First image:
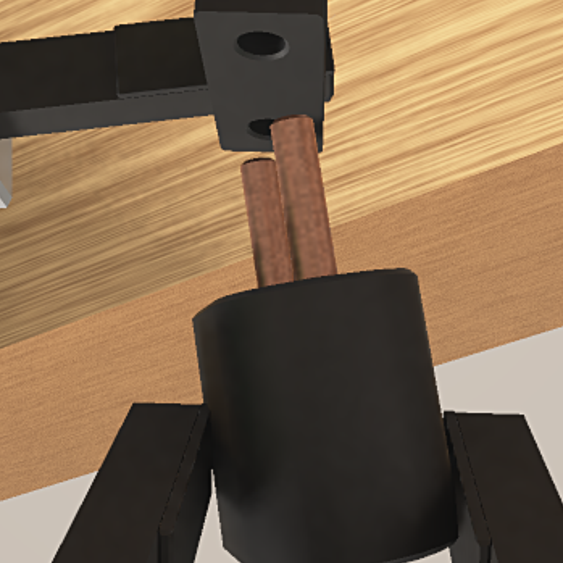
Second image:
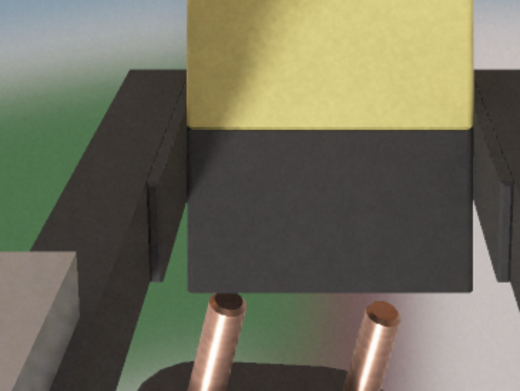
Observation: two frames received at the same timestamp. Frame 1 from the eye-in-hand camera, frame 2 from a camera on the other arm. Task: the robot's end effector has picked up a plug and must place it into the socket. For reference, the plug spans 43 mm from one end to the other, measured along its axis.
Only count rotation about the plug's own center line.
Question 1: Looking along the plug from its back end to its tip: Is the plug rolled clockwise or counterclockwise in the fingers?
clockwise
